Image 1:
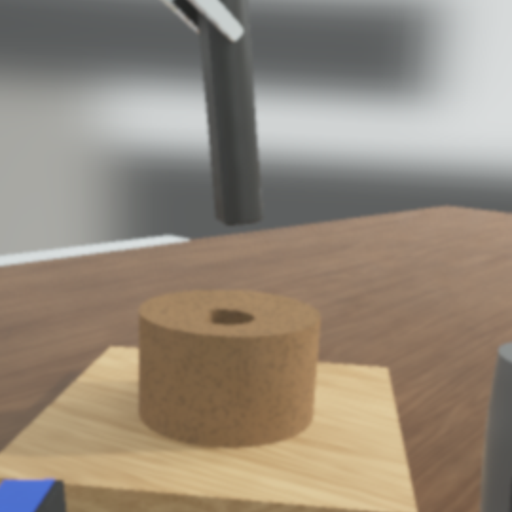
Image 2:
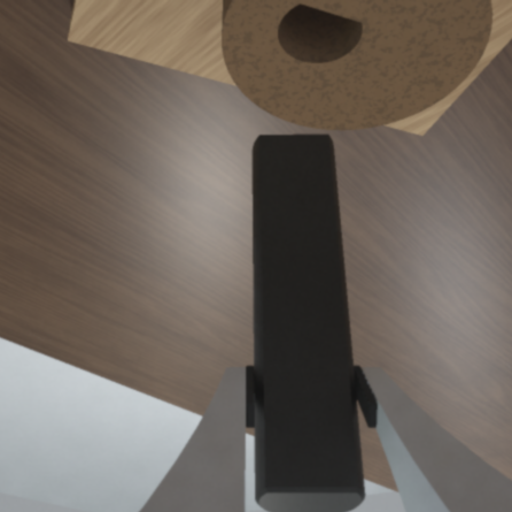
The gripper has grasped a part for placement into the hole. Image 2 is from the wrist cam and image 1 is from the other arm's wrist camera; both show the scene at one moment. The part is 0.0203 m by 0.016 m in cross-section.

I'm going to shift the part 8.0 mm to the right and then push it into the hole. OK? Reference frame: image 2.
Not yet. Tilt the part's tail end 6.8 degrees further from the camera, pivoting on its tip. Twist it 20.8 degrees clockwise, as seen from its tail end. Then make that move, and slide it straight in.
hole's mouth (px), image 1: (225, 316)
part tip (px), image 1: (235, 221)
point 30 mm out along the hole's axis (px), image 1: (228, 240)
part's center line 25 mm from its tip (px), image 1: (230, 151)
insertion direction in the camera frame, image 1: [-0.06, 0.96, 0.27]
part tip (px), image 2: (292, 149)
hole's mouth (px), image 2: (319, 32)
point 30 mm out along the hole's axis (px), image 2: (323, 120)
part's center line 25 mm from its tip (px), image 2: (296, 228)
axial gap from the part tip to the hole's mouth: 38.5 mm
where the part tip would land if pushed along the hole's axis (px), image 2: (290, 34)
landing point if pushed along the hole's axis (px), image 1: (231, 322)
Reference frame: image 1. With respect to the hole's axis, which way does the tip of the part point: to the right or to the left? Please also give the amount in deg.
6.9 degrees right
